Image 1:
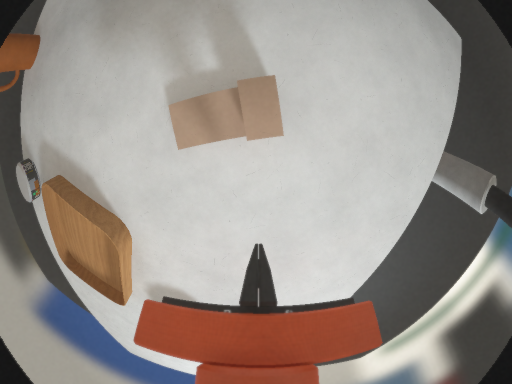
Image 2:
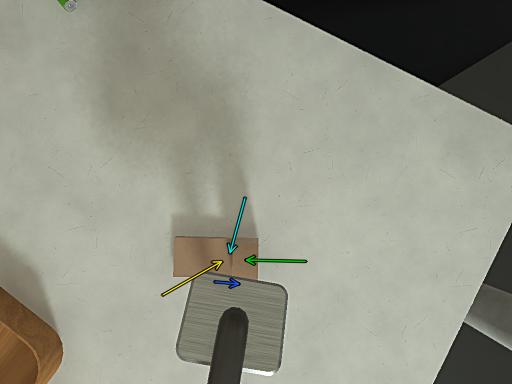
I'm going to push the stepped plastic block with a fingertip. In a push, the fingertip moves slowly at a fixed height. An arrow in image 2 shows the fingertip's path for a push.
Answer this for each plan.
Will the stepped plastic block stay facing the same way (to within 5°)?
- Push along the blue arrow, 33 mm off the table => No.
